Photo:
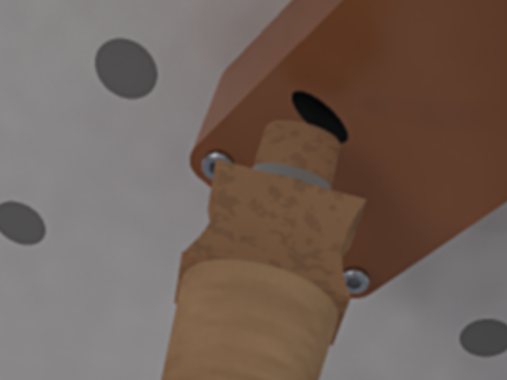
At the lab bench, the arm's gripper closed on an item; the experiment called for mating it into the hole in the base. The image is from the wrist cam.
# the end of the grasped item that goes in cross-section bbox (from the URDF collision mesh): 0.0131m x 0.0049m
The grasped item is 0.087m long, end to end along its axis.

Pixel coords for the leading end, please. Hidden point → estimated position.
(303, 135)
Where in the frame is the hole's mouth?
(320, 117)
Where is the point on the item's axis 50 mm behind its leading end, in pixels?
(247, 346)
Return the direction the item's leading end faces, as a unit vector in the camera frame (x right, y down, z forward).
[0.18, -0.74, 0.65]
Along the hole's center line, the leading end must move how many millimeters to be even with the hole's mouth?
9.9 mm
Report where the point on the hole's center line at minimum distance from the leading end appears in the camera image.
(314, 146)
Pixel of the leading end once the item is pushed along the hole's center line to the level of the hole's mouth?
(310, 105)
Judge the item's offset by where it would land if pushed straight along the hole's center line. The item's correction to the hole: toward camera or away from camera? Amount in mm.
Away from camera, 1.8 mm.
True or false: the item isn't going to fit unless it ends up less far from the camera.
False
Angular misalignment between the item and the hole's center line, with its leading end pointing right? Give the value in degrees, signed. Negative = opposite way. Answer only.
+1
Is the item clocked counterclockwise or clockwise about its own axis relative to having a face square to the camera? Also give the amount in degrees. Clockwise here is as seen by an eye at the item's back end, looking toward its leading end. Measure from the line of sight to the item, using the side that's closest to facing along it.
0 degrees
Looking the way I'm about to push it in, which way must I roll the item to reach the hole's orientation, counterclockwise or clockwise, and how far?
Clockwise, 30°.
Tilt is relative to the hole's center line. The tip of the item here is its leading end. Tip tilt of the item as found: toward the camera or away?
As found, the tip is tilted 2° toward the camera.
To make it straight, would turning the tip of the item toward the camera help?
No
